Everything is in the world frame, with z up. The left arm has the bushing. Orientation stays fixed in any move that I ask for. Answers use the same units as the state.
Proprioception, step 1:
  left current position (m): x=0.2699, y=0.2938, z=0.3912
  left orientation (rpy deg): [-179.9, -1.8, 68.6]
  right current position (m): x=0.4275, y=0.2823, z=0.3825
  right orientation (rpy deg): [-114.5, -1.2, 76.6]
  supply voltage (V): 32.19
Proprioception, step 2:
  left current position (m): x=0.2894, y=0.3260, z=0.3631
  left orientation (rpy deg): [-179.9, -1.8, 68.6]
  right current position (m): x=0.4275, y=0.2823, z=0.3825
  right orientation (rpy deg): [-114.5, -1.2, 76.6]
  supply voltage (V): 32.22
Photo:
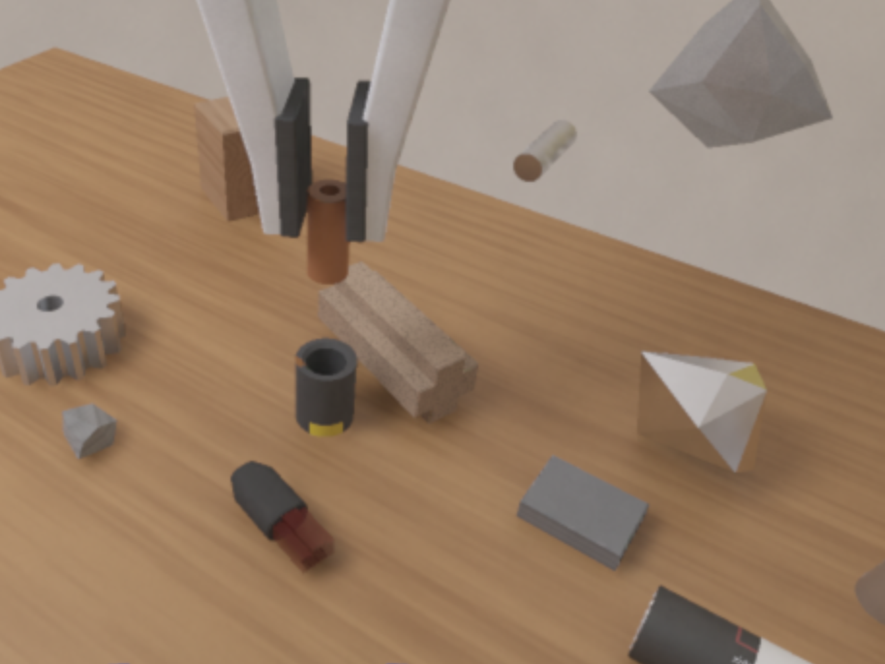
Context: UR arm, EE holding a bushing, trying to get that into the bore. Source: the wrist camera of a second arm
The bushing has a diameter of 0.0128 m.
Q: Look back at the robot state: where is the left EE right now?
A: x=0.2894, y=0.3260, z=0.3631

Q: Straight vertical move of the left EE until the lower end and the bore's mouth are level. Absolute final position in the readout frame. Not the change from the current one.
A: x=0.2894, y=0.3260, z=0.3271

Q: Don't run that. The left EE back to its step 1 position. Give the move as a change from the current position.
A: x=-0.0195, y=-0.0322, z=0.0281
